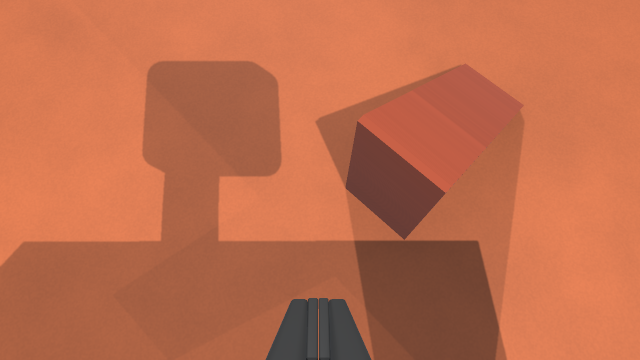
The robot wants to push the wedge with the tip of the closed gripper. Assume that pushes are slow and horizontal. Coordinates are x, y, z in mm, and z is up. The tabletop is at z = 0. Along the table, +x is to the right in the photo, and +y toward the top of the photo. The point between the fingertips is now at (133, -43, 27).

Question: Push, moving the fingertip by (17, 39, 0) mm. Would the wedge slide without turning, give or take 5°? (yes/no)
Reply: no
